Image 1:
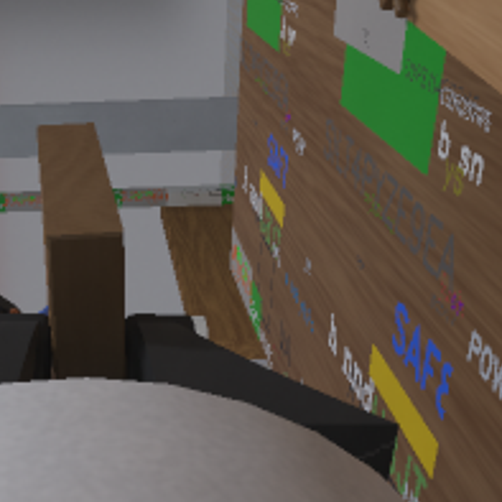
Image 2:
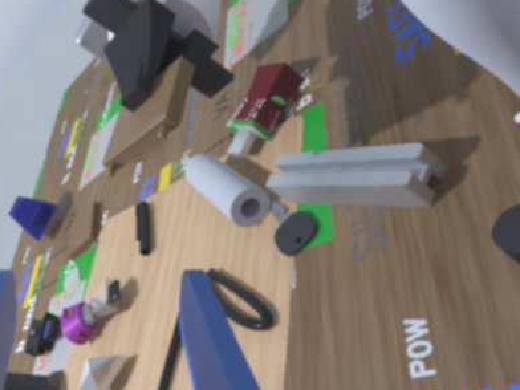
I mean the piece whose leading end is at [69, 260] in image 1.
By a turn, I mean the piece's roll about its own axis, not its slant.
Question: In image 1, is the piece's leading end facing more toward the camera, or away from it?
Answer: away
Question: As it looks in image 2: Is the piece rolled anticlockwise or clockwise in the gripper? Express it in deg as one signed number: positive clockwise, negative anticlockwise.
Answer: 2
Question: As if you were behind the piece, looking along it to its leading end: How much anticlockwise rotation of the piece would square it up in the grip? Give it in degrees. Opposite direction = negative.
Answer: -2
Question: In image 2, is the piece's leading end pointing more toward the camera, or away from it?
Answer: toward
